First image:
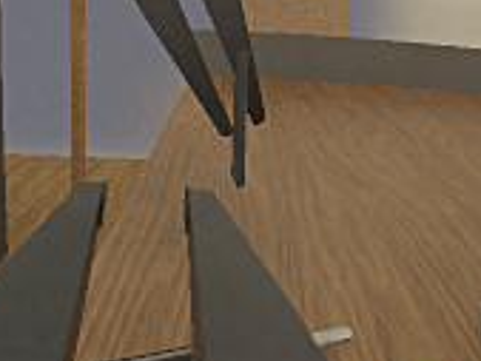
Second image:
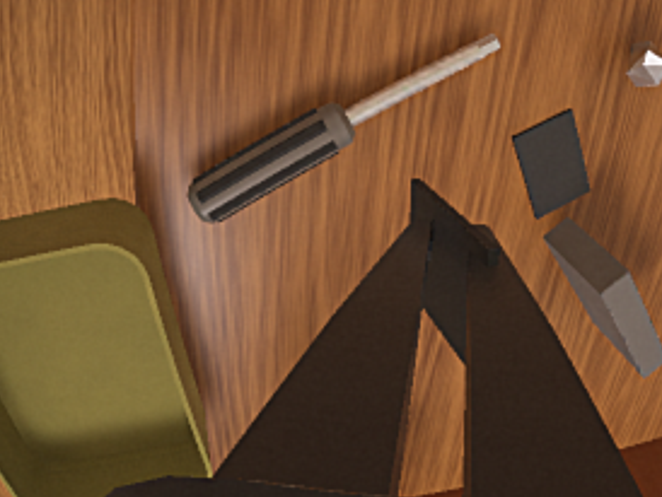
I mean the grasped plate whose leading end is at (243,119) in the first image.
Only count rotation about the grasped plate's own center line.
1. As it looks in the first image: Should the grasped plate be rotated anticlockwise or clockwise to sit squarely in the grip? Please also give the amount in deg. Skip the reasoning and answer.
Anticlockwise, 24°
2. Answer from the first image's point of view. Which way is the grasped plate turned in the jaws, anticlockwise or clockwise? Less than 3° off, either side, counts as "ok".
Clockwise
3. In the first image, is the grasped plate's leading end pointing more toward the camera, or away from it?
Toward
